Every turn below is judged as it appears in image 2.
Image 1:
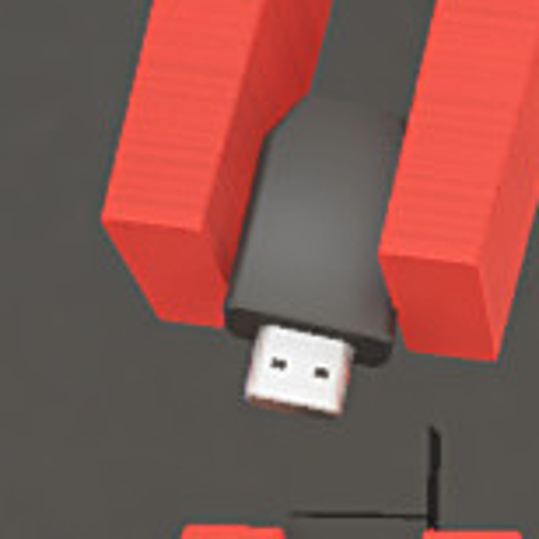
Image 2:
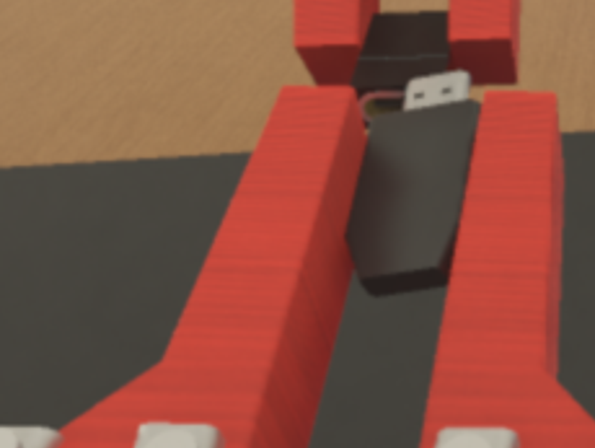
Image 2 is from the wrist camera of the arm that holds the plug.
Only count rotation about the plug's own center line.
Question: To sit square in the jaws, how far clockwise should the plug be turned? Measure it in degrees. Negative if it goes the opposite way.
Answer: 14

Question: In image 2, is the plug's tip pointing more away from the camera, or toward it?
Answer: away

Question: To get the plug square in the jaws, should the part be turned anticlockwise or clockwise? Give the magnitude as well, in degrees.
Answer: clockwise, 14 degrees
